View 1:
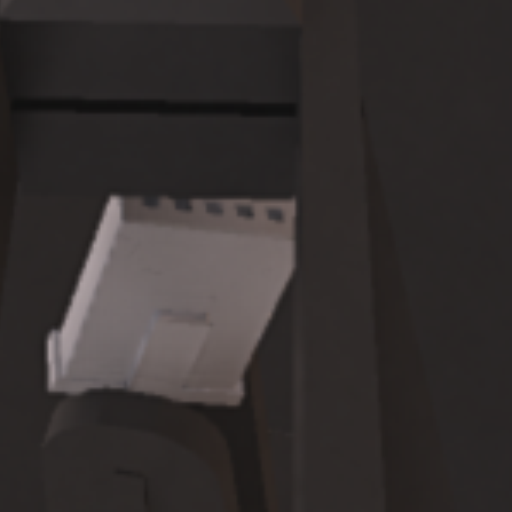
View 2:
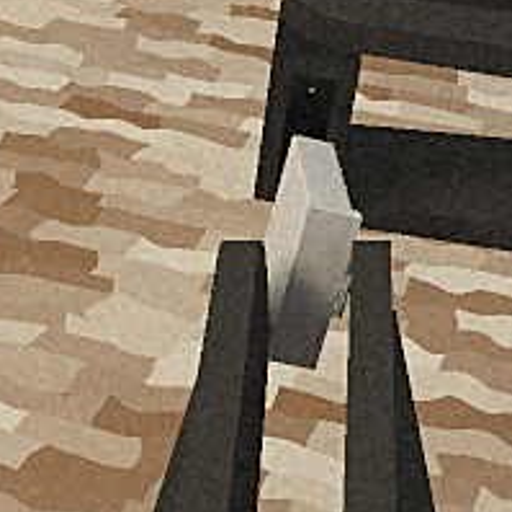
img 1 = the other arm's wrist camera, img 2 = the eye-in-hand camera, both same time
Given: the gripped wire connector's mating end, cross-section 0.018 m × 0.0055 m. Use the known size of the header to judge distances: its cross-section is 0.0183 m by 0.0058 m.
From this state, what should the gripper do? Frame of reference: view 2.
Tilt the gripped wire connector's tail end 7° to the left and 16° further from the camera, pivoting on its leading end. Twist it 8° anticlockwise, as seen from its tail end. Shift the gripped wire connector 4.7 mm nearer to the camera. Then slide it straight in.

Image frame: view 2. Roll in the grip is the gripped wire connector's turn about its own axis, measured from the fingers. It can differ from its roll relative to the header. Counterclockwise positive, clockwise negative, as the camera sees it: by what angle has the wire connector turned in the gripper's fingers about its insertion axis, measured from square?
-17°
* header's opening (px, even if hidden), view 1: (161, 148)
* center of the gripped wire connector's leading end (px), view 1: (213, 207)
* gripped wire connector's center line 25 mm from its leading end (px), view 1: (145, 369)
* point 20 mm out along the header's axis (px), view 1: (166, 278)
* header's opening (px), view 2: (304, 135)
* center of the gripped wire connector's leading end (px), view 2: (295, 202)
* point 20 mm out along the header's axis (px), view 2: (293, 231)
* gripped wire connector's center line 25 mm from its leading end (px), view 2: (311, 288)
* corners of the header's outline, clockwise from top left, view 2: (291, 72), (337, 80), (316, 193), (274, 186)
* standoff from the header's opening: 8.5 mm
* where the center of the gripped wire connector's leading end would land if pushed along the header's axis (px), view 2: (300, 163)
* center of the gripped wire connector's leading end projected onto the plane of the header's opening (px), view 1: (213, 149)

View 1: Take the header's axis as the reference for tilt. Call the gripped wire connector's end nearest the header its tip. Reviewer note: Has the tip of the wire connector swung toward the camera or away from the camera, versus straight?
The tip has swung 5° away from the camera.

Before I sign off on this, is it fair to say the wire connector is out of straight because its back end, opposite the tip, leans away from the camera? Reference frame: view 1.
No
